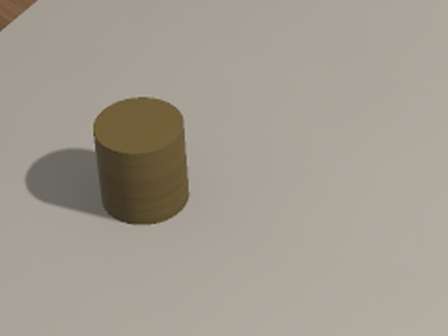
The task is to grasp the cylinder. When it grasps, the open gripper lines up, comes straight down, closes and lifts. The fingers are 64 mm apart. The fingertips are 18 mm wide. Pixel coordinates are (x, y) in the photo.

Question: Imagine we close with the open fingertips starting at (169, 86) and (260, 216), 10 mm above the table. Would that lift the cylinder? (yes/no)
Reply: no
